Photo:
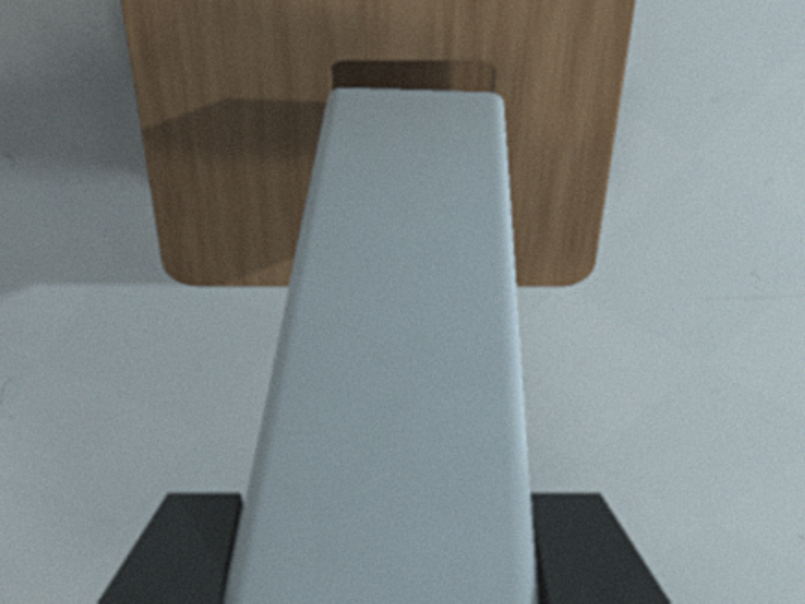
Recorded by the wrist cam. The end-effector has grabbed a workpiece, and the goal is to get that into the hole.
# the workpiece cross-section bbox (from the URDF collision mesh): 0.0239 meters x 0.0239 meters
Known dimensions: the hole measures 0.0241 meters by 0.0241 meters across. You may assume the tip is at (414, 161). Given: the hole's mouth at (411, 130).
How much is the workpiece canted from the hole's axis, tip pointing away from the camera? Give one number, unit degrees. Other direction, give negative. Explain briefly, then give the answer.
If it were straight, the workpiece would be seen about 36° from end-on
It's seen about 33° from end-on
Its back end leans 36 - 33 = 3° toward the camera, so its tip points away from the camera
Final answer: 3
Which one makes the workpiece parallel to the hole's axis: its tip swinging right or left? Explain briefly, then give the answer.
Tip at (414, 161)
50 mm back along its center line: (396, 427)
If it were straight, that would be at (425, 442)
The difference has a component of 27.7 px left
At about 9.72 px/mm, that's 27.7 / 9.72 = 2.8 mm
Its back end leans asin(2.8 / 50) = 3° that way, so its tip points right
Final answer: Left
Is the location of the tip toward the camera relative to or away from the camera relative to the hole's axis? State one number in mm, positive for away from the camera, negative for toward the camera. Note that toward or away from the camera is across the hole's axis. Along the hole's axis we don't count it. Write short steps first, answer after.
Tip at (414, 161), hole at (411, 130)
Gap along the axis ≈ 10.5 mm
Pushed straight in, it lands at (412, 120)
Its miss has a component of 9.6 px toward the camera
Scale that way ≈ 5.57 px/mm
Offset = 9.6 / 5.57 = 1.7 mm
Final answer: -1.7
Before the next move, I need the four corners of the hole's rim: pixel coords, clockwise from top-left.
(328, 60), (496, 60), (487, 194), (333, 193)
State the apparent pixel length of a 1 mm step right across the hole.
6.7
